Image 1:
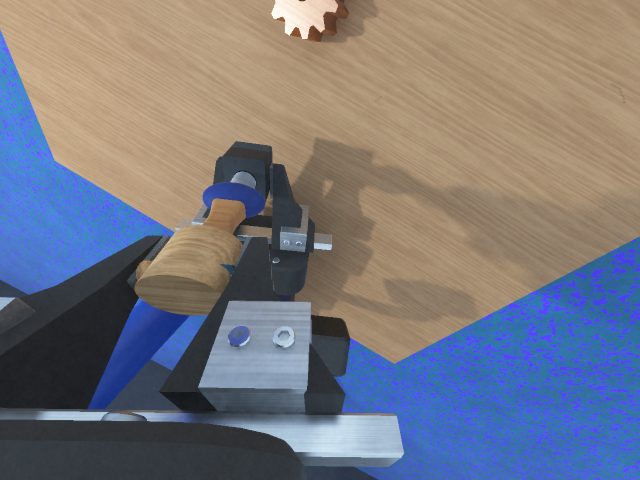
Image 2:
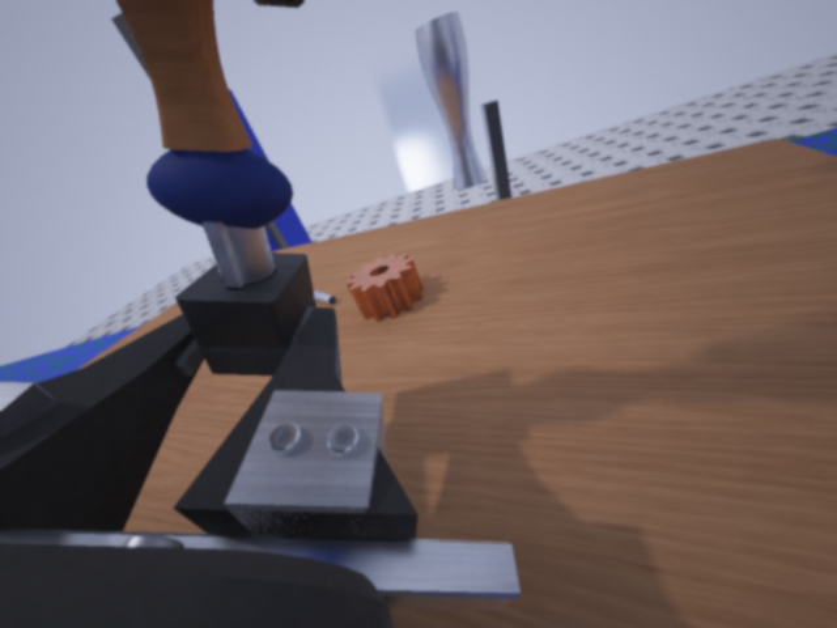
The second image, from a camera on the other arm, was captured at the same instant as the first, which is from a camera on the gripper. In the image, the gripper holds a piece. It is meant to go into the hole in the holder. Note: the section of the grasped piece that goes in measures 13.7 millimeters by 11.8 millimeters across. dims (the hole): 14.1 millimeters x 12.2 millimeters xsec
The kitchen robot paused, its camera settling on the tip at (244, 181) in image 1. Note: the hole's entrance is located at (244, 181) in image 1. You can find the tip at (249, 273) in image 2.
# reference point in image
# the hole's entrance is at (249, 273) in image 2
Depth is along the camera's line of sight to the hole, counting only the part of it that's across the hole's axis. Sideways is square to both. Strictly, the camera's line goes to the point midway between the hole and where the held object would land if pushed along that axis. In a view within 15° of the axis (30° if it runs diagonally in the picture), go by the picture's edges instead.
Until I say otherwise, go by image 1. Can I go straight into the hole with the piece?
Yes. It's lined up and straight, so push it straight in.
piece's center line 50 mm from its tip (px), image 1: (210, 243)
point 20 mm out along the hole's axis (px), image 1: (233, 200)
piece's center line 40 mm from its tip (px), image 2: (184, 61)
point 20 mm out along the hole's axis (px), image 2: (222, 187)
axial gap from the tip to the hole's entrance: 0.2 mm
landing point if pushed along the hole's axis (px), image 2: (249, 273)
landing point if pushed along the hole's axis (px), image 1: (245, 181)

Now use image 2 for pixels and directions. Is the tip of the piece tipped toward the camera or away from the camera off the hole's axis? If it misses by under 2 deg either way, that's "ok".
ok
